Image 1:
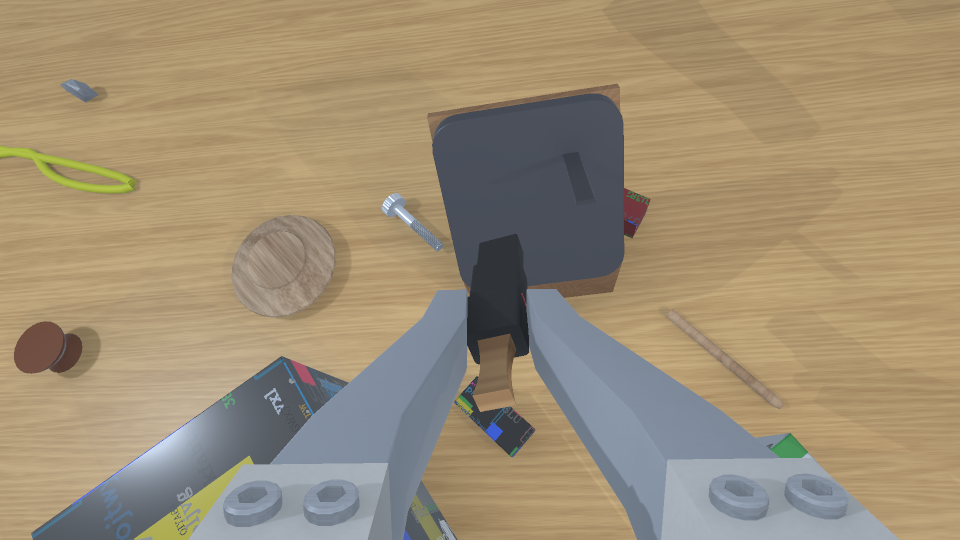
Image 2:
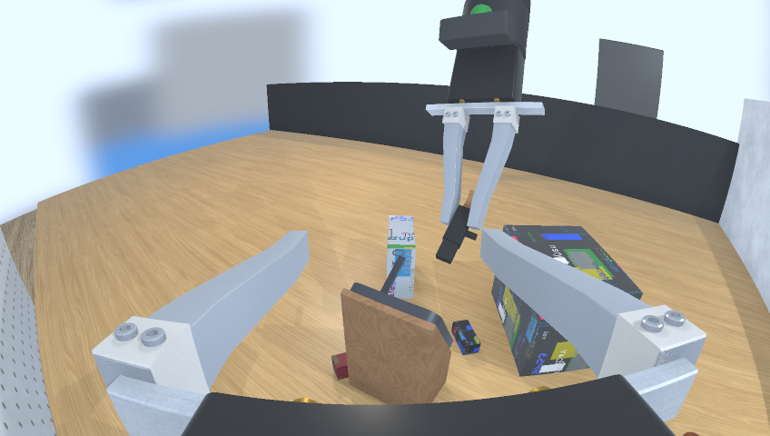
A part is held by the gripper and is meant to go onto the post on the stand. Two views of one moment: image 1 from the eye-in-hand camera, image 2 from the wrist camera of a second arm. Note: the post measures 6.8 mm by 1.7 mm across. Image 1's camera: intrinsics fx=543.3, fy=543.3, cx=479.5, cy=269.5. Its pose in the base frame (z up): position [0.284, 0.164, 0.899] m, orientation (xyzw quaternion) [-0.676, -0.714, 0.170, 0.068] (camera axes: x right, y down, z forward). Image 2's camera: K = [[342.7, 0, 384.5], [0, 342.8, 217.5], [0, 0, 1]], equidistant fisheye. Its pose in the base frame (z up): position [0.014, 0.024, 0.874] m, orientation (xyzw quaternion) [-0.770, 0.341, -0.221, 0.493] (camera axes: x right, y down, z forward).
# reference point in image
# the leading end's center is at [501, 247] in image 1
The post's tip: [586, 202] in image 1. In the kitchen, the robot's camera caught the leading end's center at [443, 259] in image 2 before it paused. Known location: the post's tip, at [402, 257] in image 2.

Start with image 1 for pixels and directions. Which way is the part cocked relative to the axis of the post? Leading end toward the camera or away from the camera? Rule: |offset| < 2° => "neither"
Away

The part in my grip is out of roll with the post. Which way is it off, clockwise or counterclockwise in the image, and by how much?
Counterclockwise, by 9°.

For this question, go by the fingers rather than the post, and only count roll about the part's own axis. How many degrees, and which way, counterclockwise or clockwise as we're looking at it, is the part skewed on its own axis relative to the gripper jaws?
18 degrees counterclockwise

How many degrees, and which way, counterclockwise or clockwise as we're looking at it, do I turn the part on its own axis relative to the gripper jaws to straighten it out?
18 degrees clockwise

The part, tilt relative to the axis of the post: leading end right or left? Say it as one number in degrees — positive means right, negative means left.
3

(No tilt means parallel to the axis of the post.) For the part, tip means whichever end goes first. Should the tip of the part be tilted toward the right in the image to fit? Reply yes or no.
no

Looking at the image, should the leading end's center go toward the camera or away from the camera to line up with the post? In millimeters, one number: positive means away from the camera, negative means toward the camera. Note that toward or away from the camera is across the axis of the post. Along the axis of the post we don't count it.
-4.8
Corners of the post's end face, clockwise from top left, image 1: [576, 201], [595, 198], [596, 203], [576, 205]
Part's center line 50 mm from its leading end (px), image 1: [496, 348]
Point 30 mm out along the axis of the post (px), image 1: [601, 251]
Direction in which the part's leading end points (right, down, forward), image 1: [0.06, -0.55, 0.83]
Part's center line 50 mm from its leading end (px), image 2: [467, 209]
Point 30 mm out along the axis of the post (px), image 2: [417, 227]
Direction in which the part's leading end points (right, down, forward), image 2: [-0.47, 0.81, -0.34]
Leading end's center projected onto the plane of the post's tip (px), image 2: [437, 271]
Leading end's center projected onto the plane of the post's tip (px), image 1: [500, 230]
